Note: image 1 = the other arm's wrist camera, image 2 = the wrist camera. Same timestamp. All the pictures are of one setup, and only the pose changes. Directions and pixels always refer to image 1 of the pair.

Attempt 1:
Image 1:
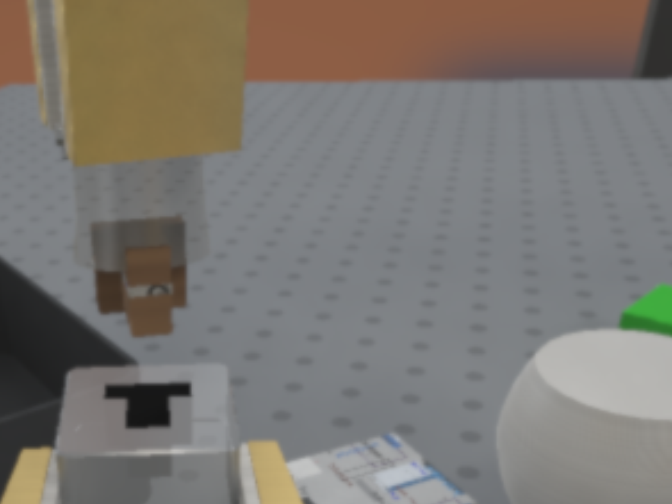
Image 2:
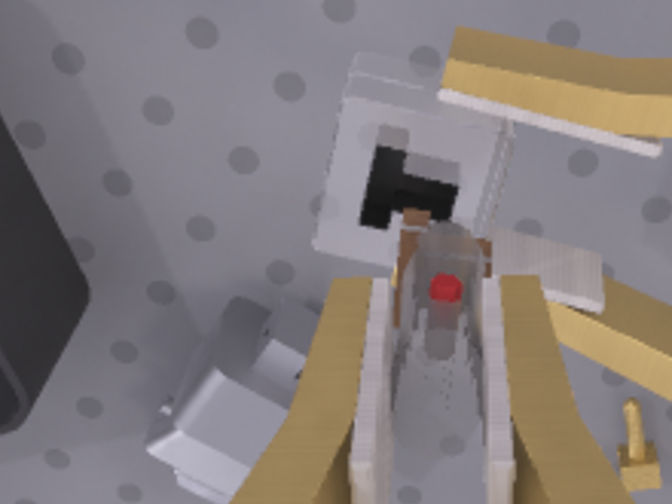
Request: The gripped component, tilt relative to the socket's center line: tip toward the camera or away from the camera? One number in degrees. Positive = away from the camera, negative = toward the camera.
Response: -1
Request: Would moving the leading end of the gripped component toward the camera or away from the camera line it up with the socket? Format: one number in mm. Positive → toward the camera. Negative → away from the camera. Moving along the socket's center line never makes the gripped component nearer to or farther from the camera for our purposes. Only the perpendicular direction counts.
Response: -6
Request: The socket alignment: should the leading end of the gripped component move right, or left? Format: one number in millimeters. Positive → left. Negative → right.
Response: 0

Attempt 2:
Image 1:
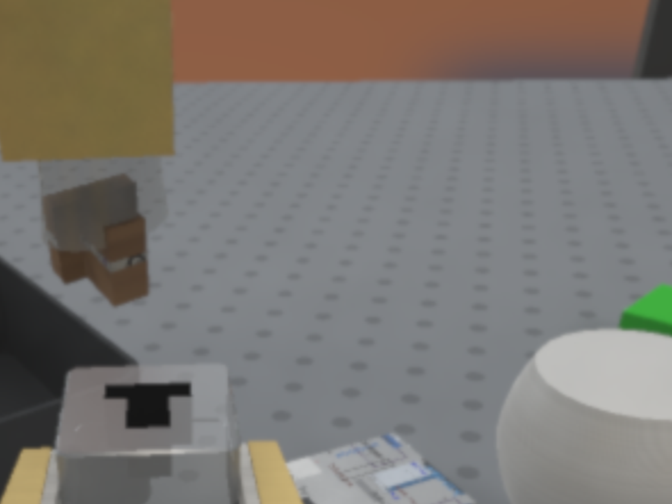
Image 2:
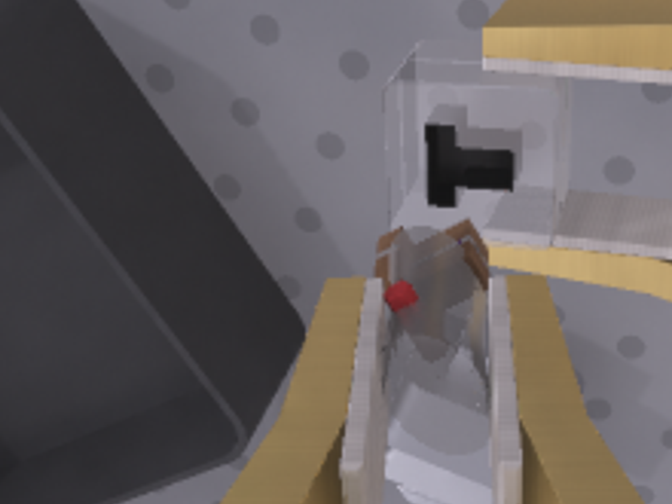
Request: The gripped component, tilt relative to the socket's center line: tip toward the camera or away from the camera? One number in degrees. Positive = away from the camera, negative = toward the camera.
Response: 11
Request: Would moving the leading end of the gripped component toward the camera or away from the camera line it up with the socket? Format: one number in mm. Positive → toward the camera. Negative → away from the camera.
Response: 1
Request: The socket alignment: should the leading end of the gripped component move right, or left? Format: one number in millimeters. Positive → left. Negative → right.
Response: -4

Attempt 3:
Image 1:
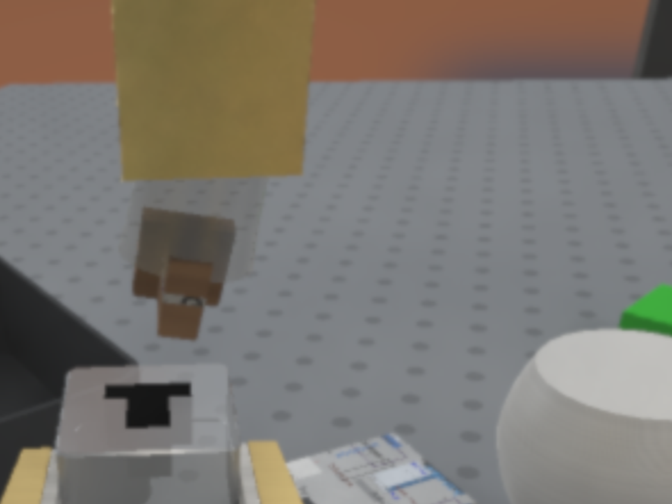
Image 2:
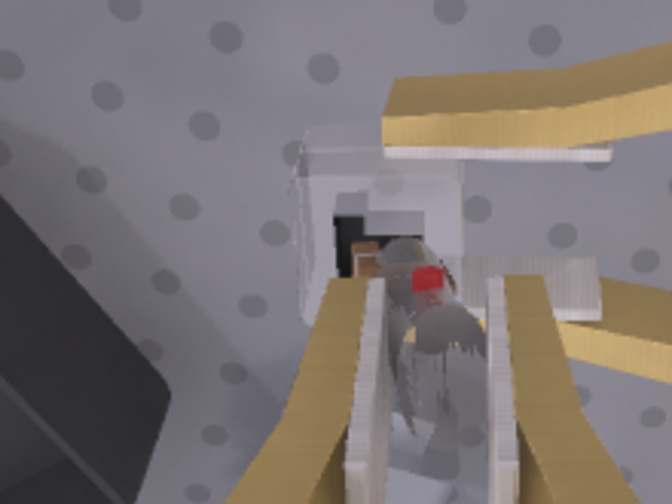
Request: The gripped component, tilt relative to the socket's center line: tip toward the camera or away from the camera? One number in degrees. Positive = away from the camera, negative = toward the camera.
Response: 12
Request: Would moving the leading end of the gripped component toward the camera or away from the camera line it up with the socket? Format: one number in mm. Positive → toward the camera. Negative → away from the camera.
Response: -4
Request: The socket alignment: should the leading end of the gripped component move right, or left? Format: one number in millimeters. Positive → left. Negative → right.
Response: 5

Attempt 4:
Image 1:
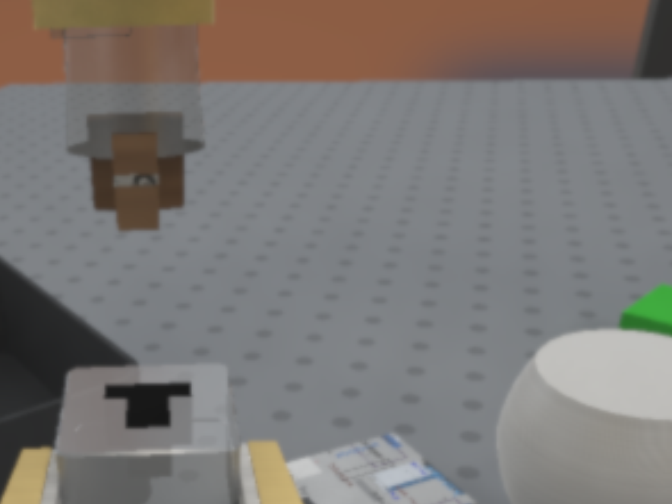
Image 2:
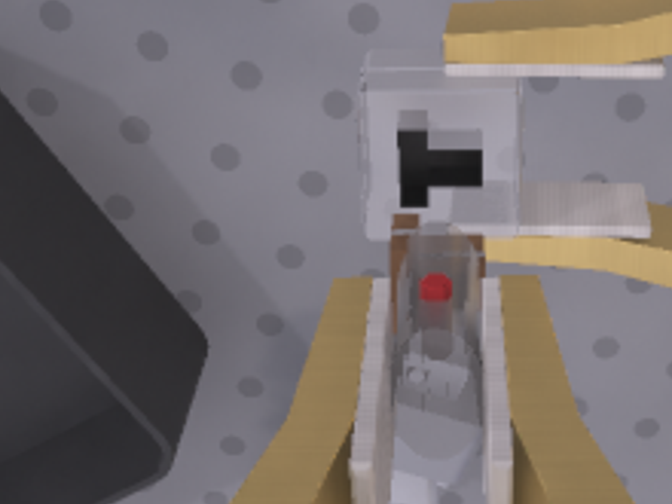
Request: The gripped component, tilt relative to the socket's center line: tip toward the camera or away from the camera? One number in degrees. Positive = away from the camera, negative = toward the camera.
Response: 0
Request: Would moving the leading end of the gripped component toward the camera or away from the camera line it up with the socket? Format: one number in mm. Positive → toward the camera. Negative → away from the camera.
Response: 0
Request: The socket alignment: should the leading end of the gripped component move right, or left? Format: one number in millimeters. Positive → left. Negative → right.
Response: 0

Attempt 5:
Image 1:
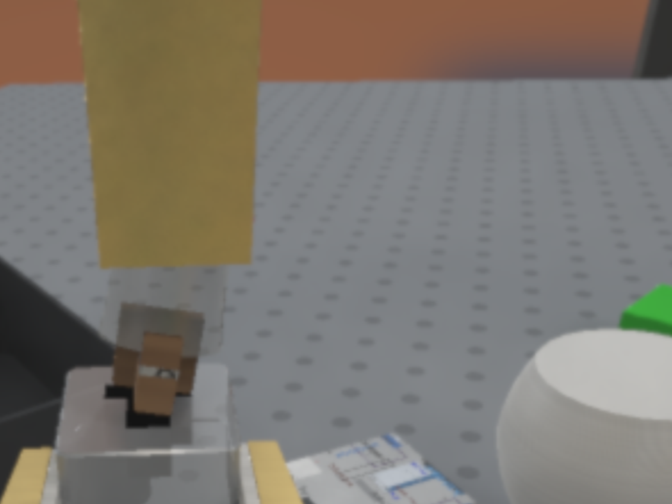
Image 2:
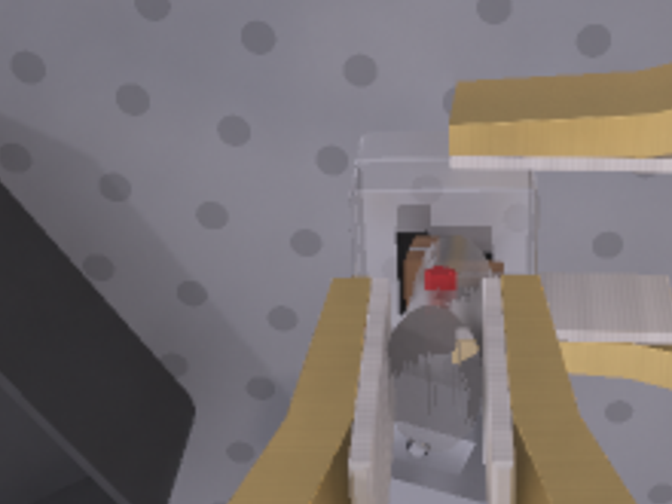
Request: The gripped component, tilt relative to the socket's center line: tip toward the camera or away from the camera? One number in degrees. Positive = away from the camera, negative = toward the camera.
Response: -5
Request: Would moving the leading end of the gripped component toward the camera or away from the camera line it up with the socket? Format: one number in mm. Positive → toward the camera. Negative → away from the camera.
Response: -2
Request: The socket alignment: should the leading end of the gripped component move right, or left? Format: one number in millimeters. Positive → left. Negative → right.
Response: 1

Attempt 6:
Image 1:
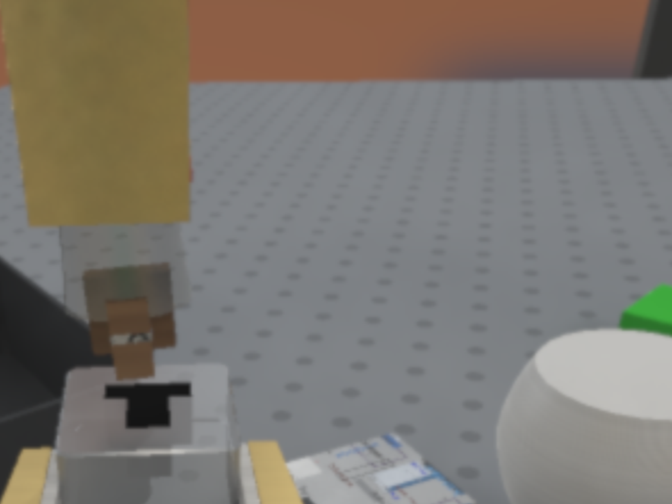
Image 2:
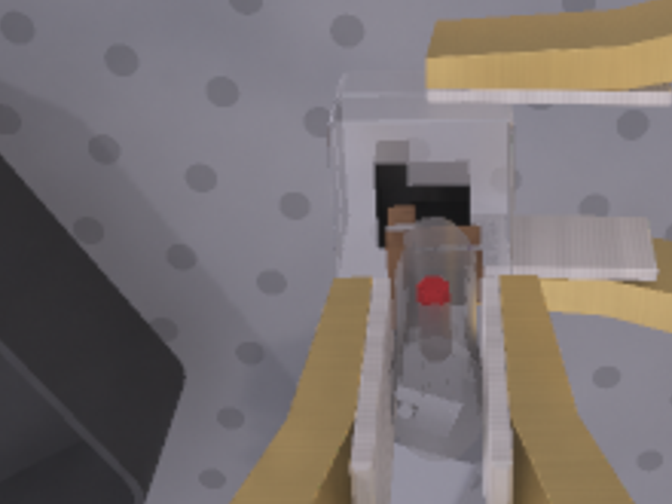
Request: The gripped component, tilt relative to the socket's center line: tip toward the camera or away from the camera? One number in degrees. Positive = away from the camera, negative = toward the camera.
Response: 1
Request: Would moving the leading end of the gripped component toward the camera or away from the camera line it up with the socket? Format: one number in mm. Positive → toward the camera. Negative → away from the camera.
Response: -2
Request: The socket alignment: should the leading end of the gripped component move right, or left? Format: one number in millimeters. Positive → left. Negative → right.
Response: -2
